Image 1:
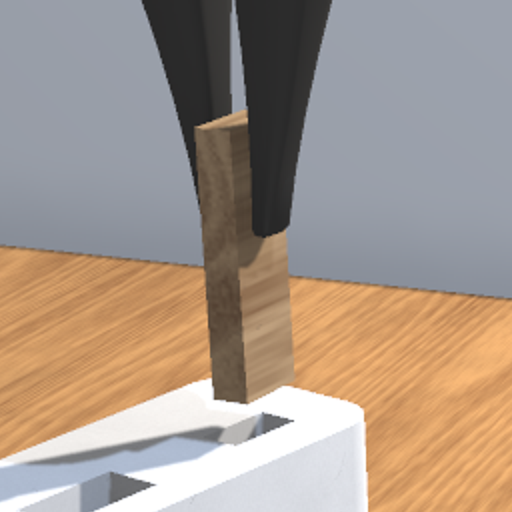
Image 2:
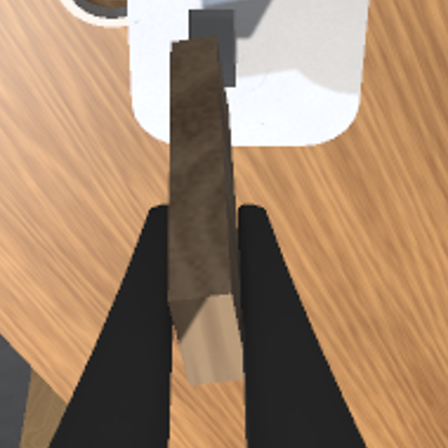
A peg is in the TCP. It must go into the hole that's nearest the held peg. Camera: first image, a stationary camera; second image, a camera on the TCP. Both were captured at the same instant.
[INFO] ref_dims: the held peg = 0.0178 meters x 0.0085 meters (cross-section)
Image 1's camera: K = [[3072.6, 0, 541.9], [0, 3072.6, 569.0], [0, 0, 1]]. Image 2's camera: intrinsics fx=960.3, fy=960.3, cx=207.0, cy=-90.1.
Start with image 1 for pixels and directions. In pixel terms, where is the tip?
[254, 390]
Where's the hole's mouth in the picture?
[249, 428]
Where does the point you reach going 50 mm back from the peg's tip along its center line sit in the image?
[239, 153]
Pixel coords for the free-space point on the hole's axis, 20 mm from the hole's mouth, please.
[244, 338]
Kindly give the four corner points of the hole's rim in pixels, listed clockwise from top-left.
[202, 437], [262, 412], [295, 420], [235, 446]
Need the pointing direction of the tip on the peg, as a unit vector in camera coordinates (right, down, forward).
[0.03, 0.93, 0.36]
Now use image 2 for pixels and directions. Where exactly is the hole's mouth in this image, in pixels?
[212, 49]
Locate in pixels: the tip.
[200, 76]
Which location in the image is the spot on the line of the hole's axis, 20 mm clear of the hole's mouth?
[213, 115]
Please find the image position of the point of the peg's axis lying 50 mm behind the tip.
[207, 299]
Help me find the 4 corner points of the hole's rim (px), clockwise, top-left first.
[188, 9], [237, 9], [235, 86], [189, 86]
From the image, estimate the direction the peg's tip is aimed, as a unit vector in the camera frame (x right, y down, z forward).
[-0.03, -0.48, 0.88]
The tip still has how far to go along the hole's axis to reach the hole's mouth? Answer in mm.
9 mm
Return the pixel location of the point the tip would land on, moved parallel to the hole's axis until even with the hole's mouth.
[200, 47]
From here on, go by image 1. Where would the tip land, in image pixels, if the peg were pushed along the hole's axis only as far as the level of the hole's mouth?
[256, 431]
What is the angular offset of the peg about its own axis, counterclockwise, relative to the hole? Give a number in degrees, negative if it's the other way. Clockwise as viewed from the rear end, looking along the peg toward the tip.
8
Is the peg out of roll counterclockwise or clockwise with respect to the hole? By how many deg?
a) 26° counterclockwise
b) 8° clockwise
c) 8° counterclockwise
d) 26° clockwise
c
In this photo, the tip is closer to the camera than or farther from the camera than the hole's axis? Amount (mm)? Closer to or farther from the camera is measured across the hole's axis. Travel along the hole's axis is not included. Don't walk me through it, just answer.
closer, 2 mm
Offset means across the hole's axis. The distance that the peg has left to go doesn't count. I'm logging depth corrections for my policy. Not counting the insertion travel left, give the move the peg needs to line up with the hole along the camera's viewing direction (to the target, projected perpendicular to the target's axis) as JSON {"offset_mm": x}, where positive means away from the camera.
{"offset_mm": 2}
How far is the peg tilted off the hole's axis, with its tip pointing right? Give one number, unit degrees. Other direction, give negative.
1
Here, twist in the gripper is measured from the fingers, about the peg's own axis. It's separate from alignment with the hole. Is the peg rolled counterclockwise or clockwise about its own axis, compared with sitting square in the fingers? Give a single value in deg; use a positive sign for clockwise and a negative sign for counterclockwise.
-8
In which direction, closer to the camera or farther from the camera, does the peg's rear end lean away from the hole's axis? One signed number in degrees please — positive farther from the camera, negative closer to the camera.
2
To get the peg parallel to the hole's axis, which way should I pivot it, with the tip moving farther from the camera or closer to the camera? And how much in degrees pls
farther, 2°
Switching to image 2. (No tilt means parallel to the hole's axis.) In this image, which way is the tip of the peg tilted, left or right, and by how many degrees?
Left, 2 degrees
